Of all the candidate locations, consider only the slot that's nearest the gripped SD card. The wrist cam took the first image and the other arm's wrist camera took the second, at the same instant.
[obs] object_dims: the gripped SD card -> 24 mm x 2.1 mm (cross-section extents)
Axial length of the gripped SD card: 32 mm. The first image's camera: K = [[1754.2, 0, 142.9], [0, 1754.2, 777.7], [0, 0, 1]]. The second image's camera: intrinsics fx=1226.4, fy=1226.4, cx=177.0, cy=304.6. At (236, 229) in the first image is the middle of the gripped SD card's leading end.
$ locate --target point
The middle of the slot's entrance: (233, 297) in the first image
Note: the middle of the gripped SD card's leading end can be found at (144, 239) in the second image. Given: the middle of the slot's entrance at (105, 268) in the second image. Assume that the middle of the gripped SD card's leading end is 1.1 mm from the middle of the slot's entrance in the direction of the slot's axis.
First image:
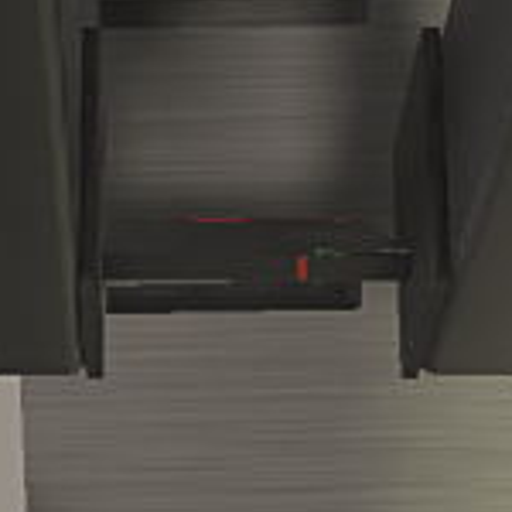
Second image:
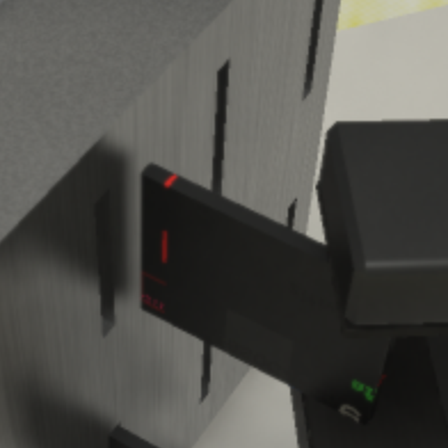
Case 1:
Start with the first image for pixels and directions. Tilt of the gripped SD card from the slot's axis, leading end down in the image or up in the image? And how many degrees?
0.0°
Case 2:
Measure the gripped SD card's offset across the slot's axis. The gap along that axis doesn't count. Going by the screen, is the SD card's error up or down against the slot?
The error is up on the screen.
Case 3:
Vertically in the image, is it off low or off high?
High
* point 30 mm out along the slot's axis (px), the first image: (250, 344)
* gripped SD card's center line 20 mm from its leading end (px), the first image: (248, 251)
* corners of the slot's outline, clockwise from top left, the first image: (104, 284), (361, 279), (360, 309), (105, 314)
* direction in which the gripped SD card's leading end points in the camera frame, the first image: [0.00, -0.38, 0.92]
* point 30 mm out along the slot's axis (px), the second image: (335, 386)
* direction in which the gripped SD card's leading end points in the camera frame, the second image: [-0.84, -0.43, 0.32]
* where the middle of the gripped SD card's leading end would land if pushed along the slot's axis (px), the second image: (136, 235)
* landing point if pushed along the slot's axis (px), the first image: (235, 228)
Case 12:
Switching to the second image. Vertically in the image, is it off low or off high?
High
